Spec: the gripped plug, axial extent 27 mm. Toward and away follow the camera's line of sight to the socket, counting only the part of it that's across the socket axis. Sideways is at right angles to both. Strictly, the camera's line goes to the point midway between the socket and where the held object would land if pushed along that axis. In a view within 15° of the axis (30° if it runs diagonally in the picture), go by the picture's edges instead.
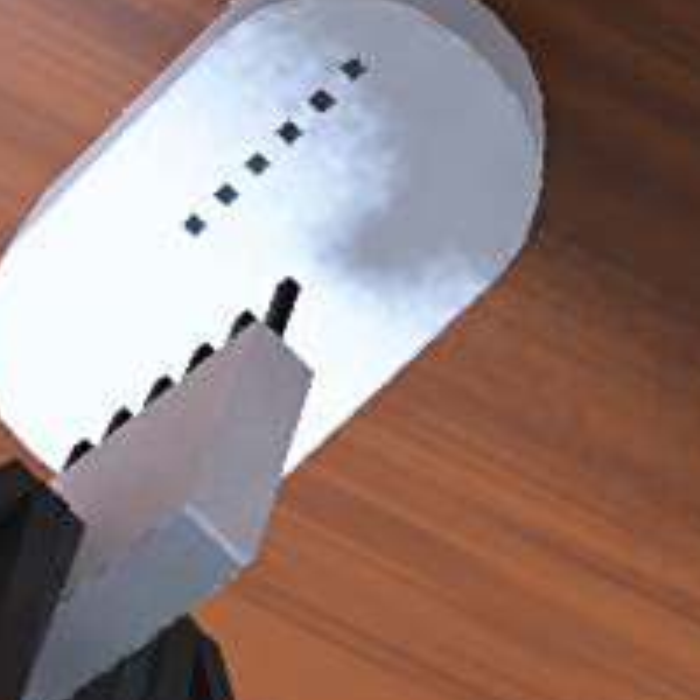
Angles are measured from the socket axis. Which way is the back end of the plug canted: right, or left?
It's canted left.
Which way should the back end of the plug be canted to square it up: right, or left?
It should be canted right.
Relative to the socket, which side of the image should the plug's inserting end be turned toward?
Left
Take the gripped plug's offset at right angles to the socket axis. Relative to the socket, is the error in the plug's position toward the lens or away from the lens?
Away from the lens
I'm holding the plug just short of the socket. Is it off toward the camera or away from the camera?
It's off away from the camera.
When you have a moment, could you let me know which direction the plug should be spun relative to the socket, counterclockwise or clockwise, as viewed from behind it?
Counterclockwise
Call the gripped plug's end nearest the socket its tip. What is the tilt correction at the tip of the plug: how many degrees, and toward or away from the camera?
2° away from the camera
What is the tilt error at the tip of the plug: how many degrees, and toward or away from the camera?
2° toward the camera
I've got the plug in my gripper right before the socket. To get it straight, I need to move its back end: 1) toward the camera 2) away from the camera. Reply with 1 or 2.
1
